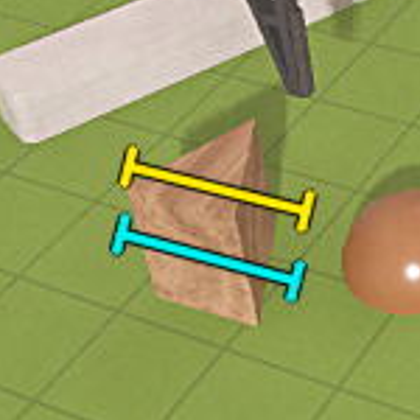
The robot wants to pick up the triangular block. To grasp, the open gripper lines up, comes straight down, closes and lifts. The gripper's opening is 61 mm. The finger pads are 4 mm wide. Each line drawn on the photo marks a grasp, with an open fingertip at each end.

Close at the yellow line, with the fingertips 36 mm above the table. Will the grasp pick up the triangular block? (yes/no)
yes
